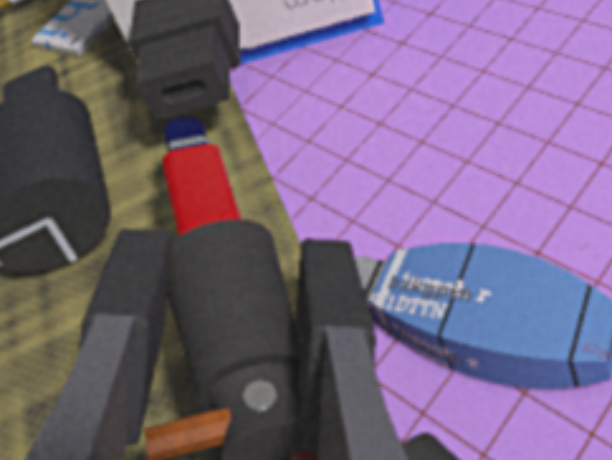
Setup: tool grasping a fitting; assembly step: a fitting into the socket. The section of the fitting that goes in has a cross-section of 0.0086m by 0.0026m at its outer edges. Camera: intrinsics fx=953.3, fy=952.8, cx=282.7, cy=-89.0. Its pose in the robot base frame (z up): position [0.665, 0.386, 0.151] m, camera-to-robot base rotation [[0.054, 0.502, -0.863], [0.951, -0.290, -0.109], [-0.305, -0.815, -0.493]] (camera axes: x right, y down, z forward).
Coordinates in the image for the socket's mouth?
(183, 91)

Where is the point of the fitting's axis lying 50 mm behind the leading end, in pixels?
(231, 306)

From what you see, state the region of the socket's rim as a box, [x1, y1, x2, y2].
[161, 81, 205, 101]

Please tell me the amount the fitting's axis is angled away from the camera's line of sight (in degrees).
39 deg

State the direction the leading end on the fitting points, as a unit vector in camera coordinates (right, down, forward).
[-0.26, -0.42, 0.87]

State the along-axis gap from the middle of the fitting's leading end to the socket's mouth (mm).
9.1 mm

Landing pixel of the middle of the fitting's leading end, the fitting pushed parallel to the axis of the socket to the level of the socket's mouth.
(182, 92)

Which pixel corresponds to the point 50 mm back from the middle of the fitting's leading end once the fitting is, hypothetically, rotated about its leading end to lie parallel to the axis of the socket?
(169, 331)

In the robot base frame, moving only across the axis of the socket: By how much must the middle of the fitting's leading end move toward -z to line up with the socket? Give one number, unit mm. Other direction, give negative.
-0.2

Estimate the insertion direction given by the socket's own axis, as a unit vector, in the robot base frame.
[-1.00, 0.00, 0.00]

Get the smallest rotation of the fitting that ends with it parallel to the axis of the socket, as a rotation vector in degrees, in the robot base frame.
[0, 1, -13]

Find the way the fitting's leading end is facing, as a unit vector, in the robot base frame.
[-0.98, -0.22, -0.01]

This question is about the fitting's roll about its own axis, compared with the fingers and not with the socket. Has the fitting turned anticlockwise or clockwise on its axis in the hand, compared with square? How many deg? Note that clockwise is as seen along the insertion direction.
Anticlockwise, 6 deg

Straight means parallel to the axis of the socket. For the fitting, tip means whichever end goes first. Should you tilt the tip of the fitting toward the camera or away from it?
toward

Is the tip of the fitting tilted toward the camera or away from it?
away

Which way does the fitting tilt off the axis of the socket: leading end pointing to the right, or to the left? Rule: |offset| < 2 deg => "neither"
Left
